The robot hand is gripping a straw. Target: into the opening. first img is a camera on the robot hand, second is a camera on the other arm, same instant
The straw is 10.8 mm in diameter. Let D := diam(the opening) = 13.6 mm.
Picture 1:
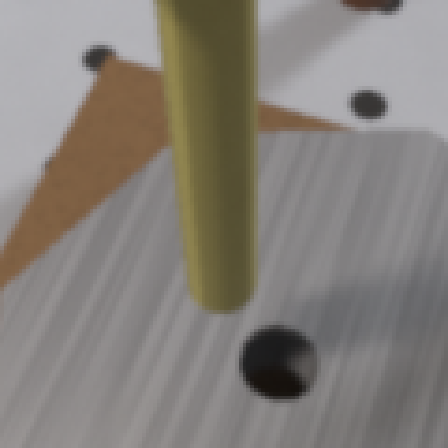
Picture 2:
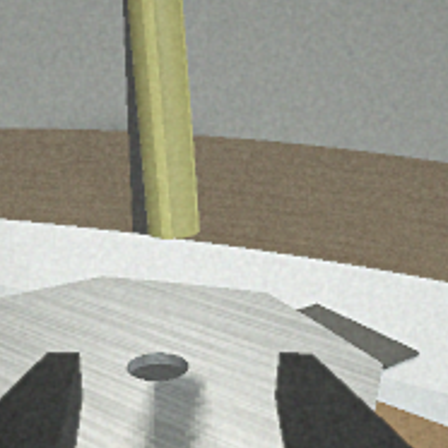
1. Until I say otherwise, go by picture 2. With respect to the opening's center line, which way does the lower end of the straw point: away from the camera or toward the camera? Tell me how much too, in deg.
toward, 2 degrees

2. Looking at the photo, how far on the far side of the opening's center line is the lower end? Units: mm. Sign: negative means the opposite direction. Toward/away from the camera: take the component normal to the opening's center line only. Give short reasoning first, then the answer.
Picture 2: lower end at (173, 232), opening at (157, 366)
Picture 1: lower end at (221, 280), opening at (278, 362)
Let g be the gap along the axis, d the offset away from picture 2's camera, and s the offset to the right in picture 2
s ≈ 4.3 mm
In picture 2 it looks 28.4 mm out along the axis: 0.89 g + 0.46 d - 0.01 s = 28.4
In picture 1 it looks -9.5 mm across the axis (right is positive): -0.88 d - 0.47 s = -9.5
Solving: g = 27.6 mm, d = 8.5 mm
So: +8.5
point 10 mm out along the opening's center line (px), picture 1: (280, 337)
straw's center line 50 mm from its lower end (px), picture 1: (211, 108)
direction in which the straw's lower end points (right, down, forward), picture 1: [0.12, 0.60, 0.79]
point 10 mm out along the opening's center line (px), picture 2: (156, 324)
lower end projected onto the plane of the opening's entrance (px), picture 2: (176, 348)
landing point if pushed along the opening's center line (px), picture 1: (222, 355)
